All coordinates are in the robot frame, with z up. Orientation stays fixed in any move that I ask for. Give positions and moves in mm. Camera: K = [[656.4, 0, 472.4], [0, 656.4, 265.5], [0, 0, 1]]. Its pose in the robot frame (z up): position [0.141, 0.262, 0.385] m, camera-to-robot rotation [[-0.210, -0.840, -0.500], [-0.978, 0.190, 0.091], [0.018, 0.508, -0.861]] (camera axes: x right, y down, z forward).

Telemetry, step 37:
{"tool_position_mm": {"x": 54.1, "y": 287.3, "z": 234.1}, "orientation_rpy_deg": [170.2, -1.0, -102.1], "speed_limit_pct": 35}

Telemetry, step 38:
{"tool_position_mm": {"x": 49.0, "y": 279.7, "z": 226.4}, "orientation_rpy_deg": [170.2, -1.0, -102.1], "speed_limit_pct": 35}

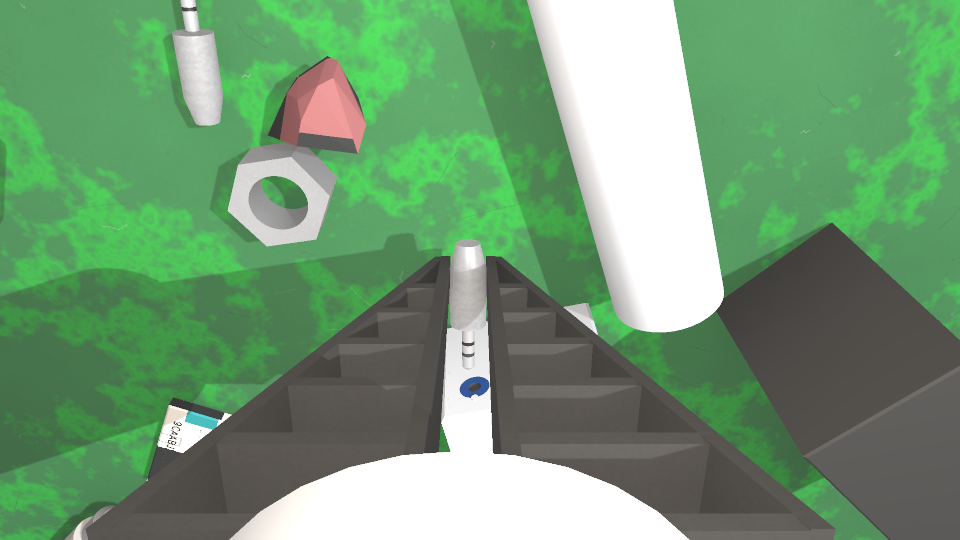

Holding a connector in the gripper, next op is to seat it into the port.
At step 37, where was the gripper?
{"x": 54.1, "y": 287.3, "z": 234.1}
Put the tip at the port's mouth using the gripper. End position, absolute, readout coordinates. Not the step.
{"x": 42.3, "y": 279.3, "z": 227.5}
